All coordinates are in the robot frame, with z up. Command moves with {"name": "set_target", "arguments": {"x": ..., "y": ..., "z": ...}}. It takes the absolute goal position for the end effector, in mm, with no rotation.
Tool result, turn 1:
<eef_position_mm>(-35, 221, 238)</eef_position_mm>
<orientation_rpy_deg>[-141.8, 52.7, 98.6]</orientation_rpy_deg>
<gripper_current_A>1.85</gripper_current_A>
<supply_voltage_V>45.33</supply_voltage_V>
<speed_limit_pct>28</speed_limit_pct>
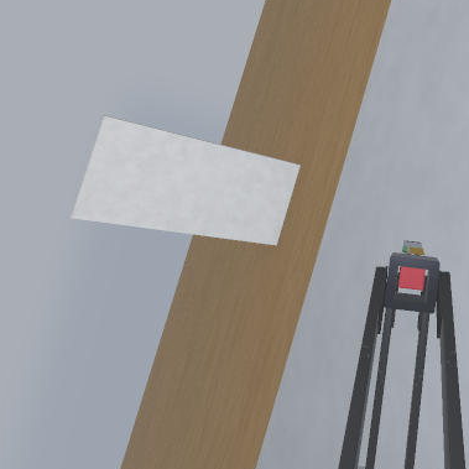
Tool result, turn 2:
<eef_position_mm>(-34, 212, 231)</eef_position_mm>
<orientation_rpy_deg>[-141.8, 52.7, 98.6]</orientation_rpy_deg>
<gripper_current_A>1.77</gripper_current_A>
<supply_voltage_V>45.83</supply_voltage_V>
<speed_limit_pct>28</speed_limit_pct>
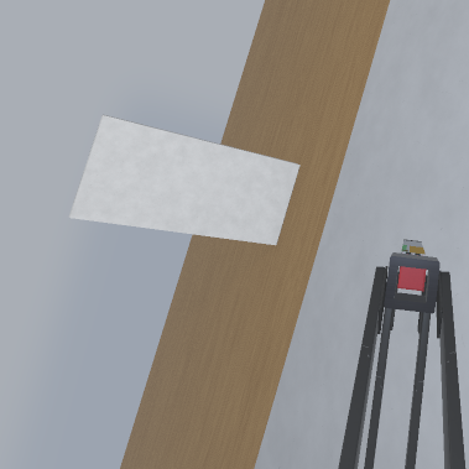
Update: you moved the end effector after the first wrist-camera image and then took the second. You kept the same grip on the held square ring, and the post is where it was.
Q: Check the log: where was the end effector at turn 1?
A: (-35, 221, 238)

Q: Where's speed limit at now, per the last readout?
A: 28%
